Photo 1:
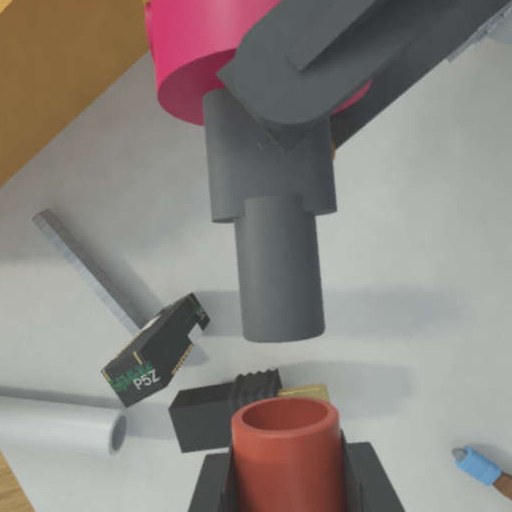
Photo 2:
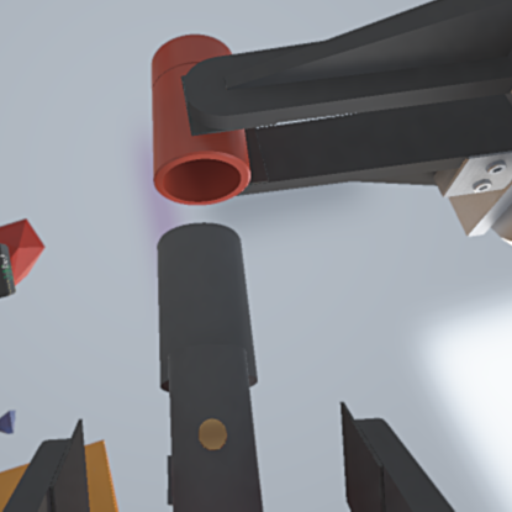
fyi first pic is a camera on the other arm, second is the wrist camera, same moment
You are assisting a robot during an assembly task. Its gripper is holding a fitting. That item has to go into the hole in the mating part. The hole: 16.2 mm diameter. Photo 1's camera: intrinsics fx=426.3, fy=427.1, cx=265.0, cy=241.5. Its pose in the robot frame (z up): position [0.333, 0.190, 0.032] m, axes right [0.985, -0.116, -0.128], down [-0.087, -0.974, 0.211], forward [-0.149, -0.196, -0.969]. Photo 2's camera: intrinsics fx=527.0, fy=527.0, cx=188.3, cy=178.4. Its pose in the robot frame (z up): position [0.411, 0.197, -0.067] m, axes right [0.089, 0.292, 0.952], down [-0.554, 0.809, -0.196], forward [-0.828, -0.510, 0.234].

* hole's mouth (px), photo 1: x=284, y=413
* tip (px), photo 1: x=284, y=334
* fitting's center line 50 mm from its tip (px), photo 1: x=263, y=79
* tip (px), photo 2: x=198, y=241
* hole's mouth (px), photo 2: x=202, y=181
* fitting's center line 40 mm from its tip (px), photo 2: x=216, y=485
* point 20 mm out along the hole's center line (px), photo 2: x=209, y=272
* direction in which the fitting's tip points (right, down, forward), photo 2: [-0.05, -0.83, 0.55]
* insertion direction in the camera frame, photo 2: [-0.05, -0.83, 0.55]
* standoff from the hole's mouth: 14.2 mm
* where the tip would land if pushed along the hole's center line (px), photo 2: x=194, y=179
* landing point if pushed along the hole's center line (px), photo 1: x=290, y=409
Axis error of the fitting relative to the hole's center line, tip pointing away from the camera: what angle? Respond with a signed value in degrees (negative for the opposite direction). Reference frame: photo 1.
0
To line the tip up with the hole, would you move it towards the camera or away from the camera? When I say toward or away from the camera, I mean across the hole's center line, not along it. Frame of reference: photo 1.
towards
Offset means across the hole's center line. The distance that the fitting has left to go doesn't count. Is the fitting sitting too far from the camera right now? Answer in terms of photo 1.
Yes
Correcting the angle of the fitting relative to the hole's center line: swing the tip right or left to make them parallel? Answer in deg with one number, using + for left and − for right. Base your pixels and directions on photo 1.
0
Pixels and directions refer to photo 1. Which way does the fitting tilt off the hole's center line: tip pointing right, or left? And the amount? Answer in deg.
0 deg
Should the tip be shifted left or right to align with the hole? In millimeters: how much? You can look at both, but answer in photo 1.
left, 1.1 mm
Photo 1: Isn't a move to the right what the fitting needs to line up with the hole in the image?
No
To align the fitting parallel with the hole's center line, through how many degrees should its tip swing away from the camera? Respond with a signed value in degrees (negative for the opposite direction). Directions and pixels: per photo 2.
0
